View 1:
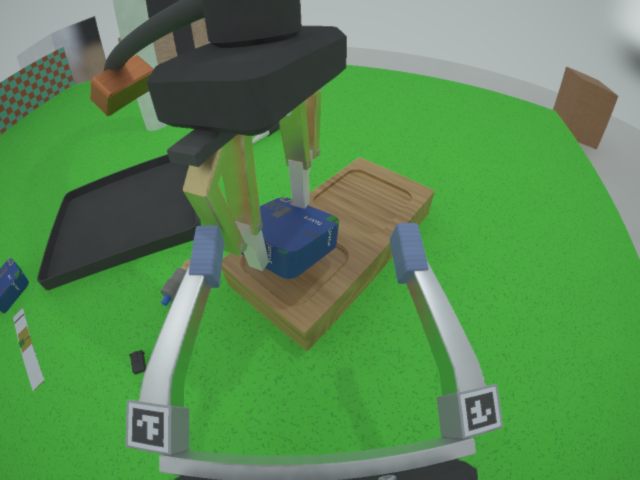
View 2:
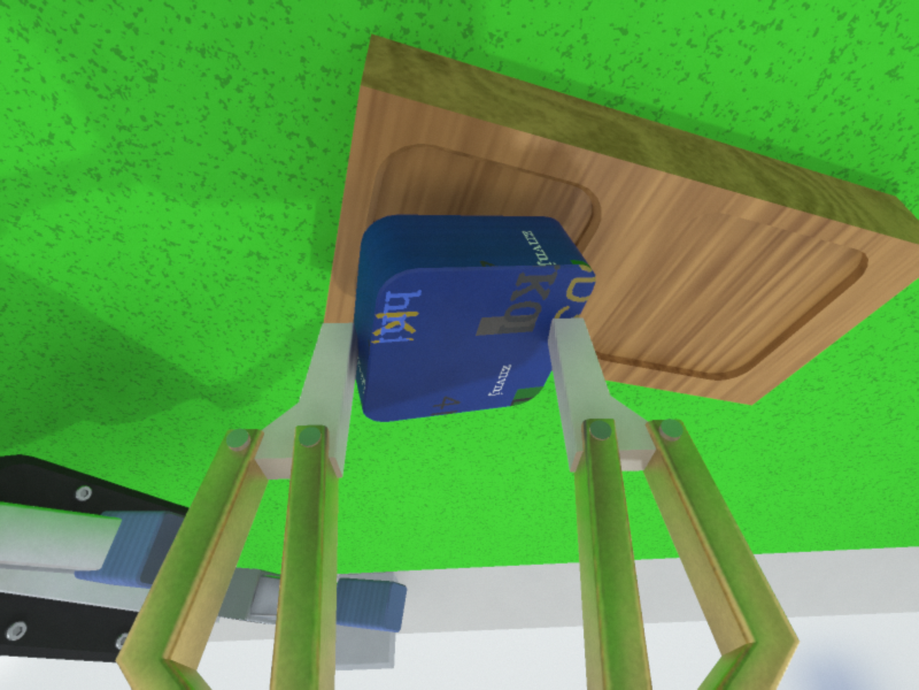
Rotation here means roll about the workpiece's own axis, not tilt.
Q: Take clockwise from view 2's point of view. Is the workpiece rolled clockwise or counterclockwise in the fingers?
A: Clockwise
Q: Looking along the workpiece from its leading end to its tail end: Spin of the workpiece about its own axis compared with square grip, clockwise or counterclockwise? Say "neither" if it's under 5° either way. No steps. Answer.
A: Counterclockwise
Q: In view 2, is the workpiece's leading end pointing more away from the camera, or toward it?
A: Away
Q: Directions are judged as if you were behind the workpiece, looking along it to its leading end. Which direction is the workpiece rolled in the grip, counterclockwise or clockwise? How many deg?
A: 13° clockwise
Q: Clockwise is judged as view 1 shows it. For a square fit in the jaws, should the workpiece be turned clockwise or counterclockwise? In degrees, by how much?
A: 13° counterclockwise
